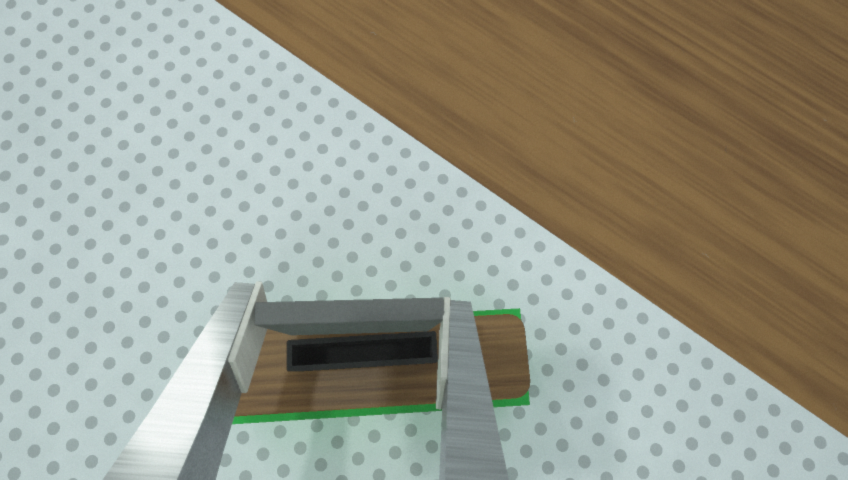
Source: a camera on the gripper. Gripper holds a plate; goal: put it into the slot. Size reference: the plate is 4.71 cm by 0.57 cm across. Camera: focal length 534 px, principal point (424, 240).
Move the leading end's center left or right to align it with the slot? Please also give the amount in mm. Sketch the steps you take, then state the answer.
Leading end at (359, 325), slot at (362, 351)
Gap along the axis ≈ 1.6 mm
Pushed straight in, it lands at (360, 325)
Its miss has a component of 2.5 px left
Scale that way ≈ 2.87 px/mm
Offset = 2.5 / 2.87 = 0.9 mm
Answer: 0.9 mm right
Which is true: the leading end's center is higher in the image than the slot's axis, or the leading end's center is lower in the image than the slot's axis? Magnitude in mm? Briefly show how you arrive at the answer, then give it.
Leading end at (359, 325), slot at (362, 351)
Gap along the axis ≈ 1.6 mm
Pushed straight in, it lands at (360, 325)
Its miss has a component of 25.8 px up in the image
Scale that way ≈ 2.91 px/mm
Offset = 25.8 / 2.91 = 8.9 mm
Answer: 8.9 mm higher
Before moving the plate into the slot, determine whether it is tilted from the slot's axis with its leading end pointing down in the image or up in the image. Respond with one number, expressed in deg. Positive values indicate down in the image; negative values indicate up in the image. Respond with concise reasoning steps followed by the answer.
Leading end at (359, 325)
50 mm back along its center line: (351, 312)
If it were straight, that would be at (340, 309)
The difference has a component of 3.0 px down in the image
At about 3.9 px/mm, that's 3.0 / 3.9 = 0.8 mm
Its back end leans asin(0.8 / 50) = 1° that way, so its leading end points up in the image
Answer: -1
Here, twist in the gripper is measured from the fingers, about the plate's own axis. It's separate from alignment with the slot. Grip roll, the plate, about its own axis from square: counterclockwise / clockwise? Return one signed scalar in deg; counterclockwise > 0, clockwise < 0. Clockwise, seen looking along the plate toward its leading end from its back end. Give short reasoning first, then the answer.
Across its leading end, its midline runs from (291, 327) to (427, 323)
Square in the fingers, that would run from (291, 319) to (427, 330)
So it's rolled about 7° counterclockwise
Answer: 7
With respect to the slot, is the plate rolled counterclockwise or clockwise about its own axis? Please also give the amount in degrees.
1° clockwise
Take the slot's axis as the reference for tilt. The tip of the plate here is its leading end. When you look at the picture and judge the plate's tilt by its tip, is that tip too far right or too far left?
The tip is too far left.
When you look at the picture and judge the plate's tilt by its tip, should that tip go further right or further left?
The tip should go further right.
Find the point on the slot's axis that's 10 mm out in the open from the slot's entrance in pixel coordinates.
(359, 350)
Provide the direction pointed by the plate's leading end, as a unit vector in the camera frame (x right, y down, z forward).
[-0.07, 0.22, 0.97]
